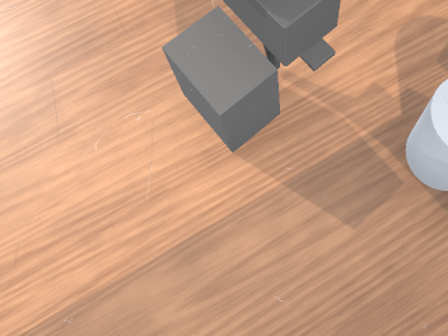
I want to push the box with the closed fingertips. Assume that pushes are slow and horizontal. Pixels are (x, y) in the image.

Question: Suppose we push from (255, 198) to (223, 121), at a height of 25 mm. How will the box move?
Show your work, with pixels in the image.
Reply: In the image, it goes mostly up.
The center of mass is at (225, 83). Projected to the push's height, it's at (228, 93).
The push's line passes left of the center of mass.
Pushing up, left of the center of mass, turns it clockwise.
Answer: It slides, and turns clockwise by about 10° (seen from above).
